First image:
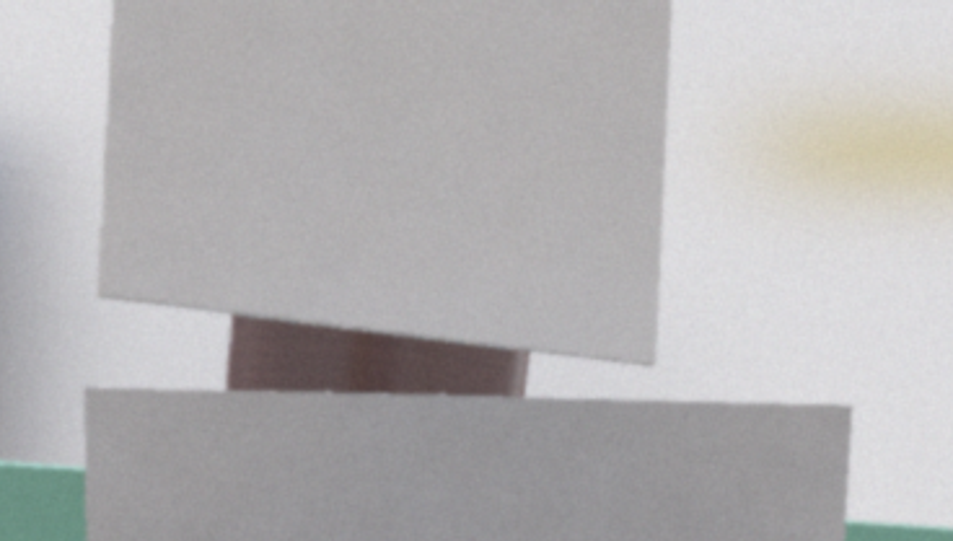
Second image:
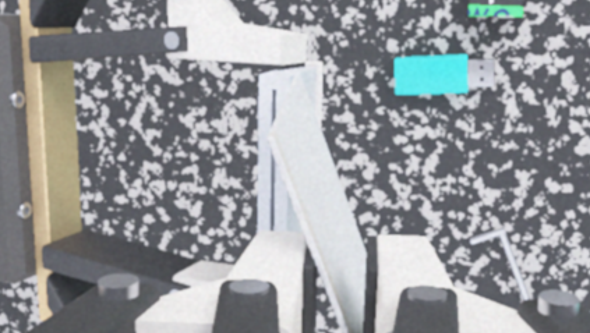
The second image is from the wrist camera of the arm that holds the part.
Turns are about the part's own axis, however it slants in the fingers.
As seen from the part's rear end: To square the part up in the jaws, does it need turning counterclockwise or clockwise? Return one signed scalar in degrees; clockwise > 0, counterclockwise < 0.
22
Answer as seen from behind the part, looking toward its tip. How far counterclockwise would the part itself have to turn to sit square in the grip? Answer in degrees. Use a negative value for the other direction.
-22
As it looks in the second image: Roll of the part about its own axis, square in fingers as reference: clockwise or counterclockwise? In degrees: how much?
22° counterclockwise
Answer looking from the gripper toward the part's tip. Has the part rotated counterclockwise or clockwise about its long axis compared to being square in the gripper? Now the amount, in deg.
22° counterclockwise
